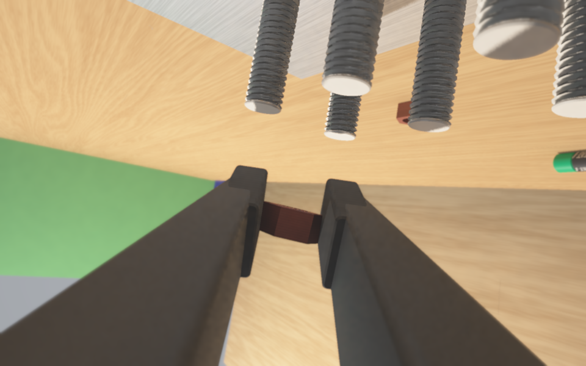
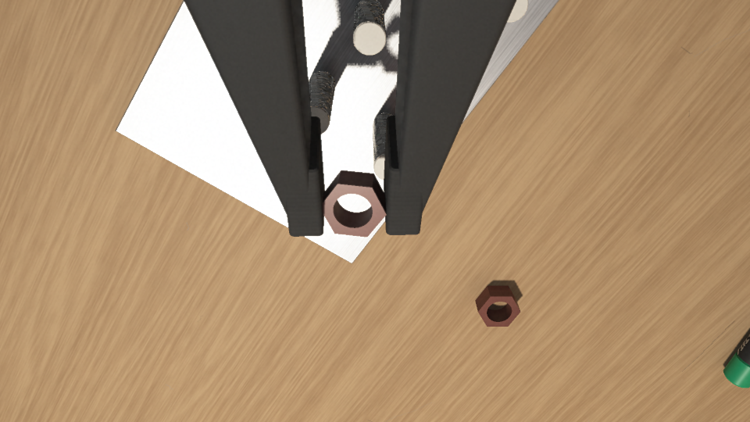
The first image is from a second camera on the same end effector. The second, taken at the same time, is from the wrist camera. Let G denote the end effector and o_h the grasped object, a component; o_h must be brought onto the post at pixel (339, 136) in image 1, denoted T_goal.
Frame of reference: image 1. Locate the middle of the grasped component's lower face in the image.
(294,208)
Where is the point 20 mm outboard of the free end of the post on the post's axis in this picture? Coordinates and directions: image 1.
(329,201)
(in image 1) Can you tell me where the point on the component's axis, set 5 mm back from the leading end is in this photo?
(290,224)
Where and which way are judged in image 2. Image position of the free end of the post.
(388,167)
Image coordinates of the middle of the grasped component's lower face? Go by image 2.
(355,195)
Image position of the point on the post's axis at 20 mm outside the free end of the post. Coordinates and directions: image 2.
(390,196)
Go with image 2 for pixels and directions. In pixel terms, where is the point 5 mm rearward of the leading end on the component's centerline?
(354,204)
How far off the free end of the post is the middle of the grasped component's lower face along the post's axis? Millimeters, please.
23.7 mm
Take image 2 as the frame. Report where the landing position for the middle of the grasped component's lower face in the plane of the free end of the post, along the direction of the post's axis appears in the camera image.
(356,162)
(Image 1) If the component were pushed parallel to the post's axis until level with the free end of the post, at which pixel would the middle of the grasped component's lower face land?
(307,129)
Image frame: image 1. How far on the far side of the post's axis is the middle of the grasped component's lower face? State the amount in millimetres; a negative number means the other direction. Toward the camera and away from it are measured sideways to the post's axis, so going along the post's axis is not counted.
-3.0
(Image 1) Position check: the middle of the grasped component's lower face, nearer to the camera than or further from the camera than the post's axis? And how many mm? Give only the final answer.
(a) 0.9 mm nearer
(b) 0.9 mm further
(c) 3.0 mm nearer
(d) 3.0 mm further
c
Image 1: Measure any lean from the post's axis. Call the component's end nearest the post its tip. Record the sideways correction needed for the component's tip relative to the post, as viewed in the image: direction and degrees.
Left, 5°
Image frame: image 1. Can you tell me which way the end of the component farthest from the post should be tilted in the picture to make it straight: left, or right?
Right
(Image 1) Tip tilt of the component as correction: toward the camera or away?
As correction, the tip should be tilted 2° away from the camera.
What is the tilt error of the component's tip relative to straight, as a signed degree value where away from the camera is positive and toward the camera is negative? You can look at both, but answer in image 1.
-2°
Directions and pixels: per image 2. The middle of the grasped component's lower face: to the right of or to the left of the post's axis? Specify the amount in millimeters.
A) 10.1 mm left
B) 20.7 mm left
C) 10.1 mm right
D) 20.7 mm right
A
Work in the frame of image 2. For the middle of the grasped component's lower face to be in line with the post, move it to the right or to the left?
Right
